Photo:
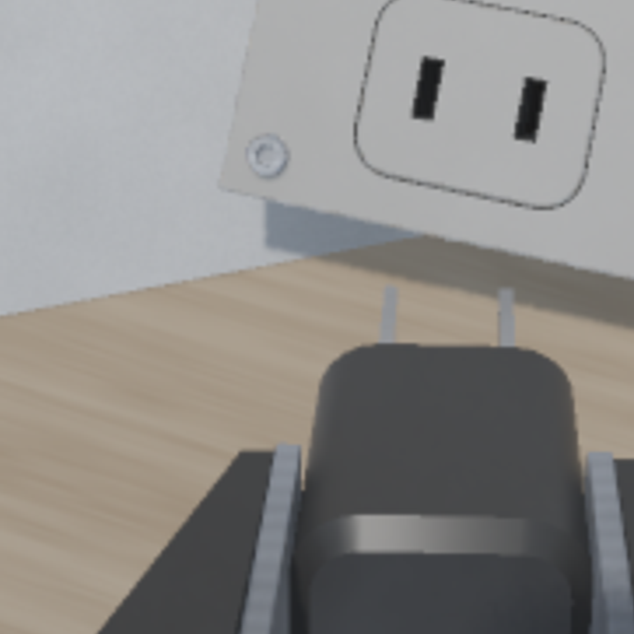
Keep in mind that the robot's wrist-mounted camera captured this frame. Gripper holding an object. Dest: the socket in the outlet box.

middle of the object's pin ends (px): (448, 310)
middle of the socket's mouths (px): (478, 99)
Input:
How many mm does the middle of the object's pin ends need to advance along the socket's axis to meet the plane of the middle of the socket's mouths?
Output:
Hard to tell from nearly end-on: probably 3 to 22 mm. A side view would help.
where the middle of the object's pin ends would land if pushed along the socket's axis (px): (459, 295)
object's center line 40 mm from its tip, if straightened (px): (387, 389)
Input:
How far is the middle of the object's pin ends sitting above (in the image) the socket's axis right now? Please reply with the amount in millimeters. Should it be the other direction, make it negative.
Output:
-23
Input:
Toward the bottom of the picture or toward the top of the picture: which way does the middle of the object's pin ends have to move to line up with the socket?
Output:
up
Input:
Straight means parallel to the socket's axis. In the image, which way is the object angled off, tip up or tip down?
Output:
Tip up
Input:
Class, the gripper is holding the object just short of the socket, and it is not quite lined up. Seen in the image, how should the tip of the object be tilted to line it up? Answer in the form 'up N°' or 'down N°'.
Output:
down 24°
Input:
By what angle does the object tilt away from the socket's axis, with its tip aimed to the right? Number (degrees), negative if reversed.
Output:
-6
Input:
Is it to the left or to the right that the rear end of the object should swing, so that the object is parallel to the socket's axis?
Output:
left
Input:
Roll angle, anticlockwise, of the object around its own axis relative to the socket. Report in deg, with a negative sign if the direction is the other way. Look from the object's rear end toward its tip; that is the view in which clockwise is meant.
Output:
+8
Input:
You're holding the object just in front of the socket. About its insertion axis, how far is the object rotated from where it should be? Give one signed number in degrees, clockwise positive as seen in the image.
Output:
-8°
